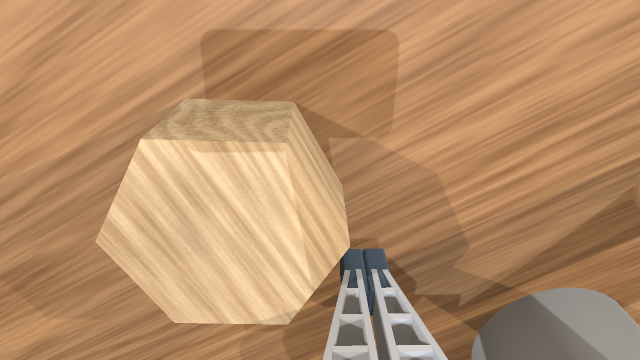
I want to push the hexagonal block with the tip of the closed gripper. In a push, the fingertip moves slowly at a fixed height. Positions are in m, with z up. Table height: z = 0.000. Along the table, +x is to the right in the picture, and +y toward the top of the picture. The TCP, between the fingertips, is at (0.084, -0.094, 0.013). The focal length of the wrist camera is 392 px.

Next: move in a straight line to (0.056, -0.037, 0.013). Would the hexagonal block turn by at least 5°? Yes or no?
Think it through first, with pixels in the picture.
The push goes from (361, 260) to (295, 143).
In the picture, it goes mostly up.
The center of mass is at (235, 209). Projected to the push's height, it's at (239, 198).
The push's line passes right of the center of mass.
Pushing up, right of the center of mass, turns it counterclockwise.
Answer: Yes
